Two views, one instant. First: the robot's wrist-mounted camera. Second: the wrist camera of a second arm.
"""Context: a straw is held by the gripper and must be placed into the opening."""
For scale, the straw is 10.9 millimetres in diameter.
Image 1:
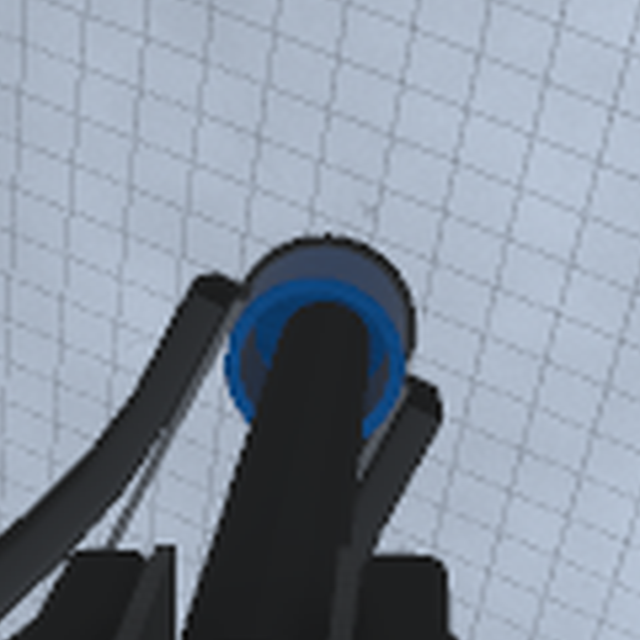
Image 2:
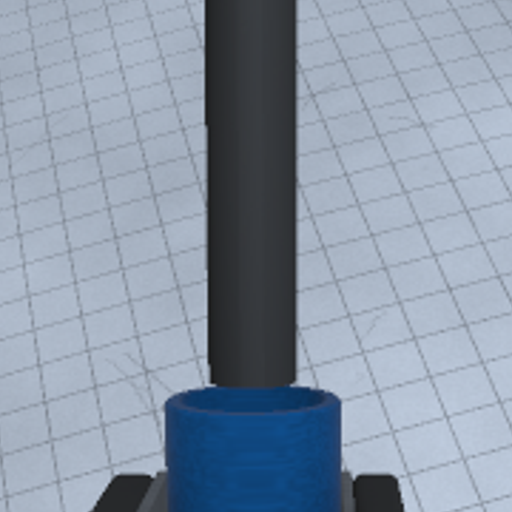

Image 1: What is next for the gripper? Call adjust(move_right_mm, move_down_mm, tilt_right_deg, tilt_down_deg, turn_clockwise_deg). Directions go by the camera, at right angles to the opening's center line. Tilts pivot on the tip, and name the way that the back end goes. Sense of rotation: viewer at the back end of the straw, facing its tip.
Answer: adjust(-1.3, 2.7, 0, 0, 0)
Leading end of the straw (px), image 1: (324, 346)
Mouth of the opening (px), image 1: (314, 365)
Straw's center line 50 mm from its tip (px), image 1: (308, 422)
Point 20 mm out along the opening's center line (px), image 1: (307, 394)
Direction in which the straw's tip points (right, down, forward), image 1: [-0.03, -0.27, 0.96]
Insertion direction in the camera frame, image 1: [-0.03, -0.27, 0.96]
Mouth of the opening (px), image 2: (252, 398)
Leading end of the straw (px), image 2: (253, 380)
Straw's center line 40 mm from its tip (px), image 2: (250, 52)
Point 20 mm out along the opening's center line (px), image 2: (251, 232)
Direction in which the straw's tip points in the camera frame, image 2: [0.00, 0.96, 0.27]
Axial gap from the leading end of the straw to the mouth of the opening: 0.0017 m
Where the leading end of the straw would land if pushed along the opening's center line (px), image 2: (253, 394)
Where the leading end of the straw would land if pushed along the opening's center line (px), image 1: (325, 343)
